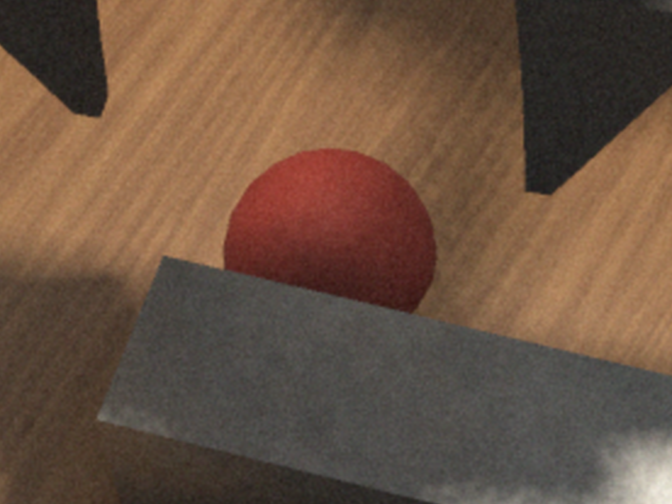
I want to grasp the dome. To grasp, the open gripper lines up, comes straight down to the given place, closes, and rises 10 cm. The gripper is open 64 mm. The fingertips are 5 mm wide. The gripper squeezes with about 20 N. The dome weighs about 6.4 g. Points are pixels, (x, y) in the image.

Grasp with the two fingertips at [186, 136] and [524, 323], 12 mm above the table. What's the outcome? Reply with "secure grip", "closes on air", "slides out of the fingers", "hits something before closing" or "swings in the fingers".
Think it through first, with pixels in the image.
Way in: clear.
The fingers overlap it by 5 mm from their tips.
They meet a corner or a slope.
That's too steep for friction to hold.
Answer: slides out of the fingers
